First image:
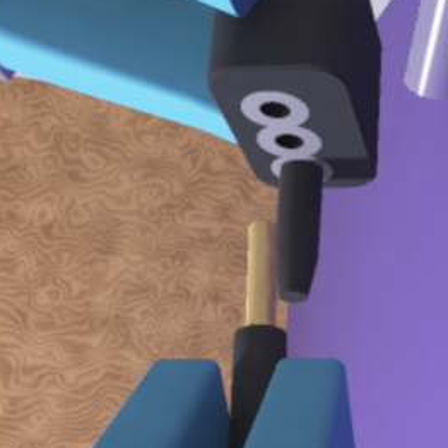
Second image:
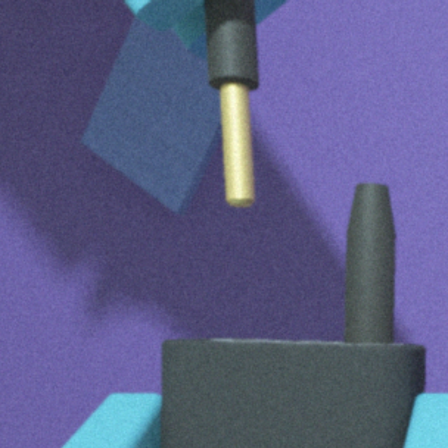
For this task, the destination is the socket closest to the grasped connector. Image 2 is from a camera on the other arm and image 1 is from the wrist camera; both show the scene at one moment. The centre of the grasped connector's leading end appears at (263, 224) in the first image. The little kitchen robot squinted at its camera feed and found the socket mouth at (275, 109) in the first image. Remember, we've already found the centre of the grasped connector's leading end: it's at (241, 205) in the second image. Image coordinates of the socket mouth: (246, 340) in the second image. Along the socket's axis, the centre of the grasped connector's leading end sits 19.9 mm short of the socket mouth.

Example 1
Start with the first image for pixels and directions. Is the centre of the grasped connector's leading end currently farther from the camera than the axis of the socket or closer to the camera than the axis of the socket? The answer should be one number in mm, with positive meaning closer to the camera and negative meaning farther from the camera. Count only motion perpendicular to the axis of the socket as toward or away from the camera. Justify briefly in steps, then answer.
The first image: tip at (263, 224), socket at (275, 109)
The second image: tip at (241, 205), socket at (246, 340)
Let g be the gap along the axis, d the offset away from the first image's camera, and s the offset to the right in the first image
s ≈ -0.3 mm
In the first image it looks 16.3 mm out along the axis: 0.85 g + 0.53 d = 16.3
In the second image it looks -1.0 mm across the axis (right is positive): 0.79 d + 0.62 s = -1.0
Solving: g = 19.8 mm, d = -1.0 mm
=> 1.0
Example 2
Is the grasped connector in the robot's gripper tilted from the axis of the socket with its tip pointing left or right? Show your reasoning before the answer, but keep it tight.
Tip at (263, 224)
20 mm back along its center line: (260, 349)
If it were straight, that would be at (252, 356)
The difference has a component of 6.9 px right
At about 7.67 px/mm, that's 6.9 / 7.67 = 0.9 mm
Its back end leans asin(0.9 / 20) = 3° that way, so its tip points left
=> Left
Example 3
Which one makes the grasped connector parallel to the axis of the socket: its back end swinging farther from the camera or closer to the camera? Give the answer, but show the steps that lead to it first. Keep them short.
If it were straight, the grasped connector would be seen about 64° from end-on
It's seen about 57° from end-on
Its back end leans 64 - 57 = 7° closer to the camera, so its tip points farther from the camera
=> Farther
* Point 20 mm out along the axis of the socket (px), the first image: (265, 228)
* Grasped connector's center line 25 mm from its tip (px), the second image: (231, 38)
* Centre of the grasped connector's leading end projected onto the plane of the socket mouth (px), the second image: (239, 340)
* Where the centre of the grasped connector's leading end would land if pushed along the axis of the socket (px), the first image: (273, 105)
